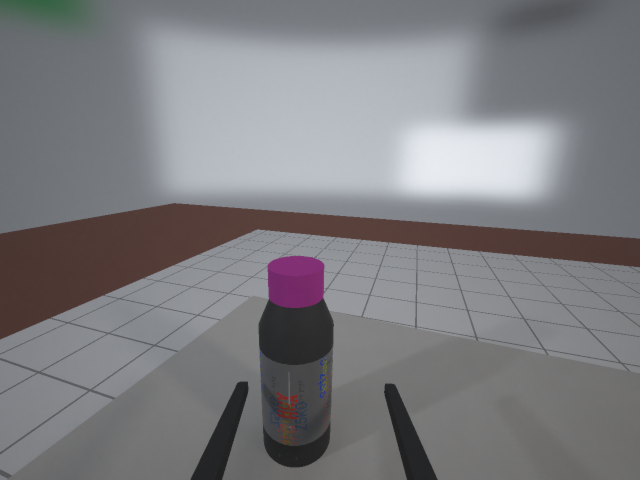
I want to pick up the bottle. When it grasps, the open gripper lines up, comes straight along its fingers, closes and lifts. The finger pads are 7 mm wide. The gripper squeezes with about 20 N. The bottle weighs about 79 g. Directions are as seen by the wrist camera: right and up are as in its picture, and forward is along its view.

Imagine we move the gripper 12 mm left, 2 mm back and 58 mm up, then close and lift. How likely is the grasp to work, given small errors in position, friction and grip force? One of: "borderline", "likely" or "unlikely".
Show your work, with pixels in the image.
Open fingertips: (222, 270) and (360, 272)
Their height above the table: 104 mm
Way in: clear.
The fingers overlap it by 12 mm from their tips.
Width at the pads: 26 mm
Once gripped, the pads press on it about 10° from head-on.
Weight: about 79 g
Center of mass: (296, 365)
The pads can hold that.
Answer: likely

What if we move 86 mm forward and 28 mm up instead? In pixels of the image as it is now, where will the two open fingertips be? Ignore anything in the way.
(274, 296) and (360, 298)

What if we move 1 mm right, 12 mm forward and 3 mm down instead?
(255, 379) and (381, 381)
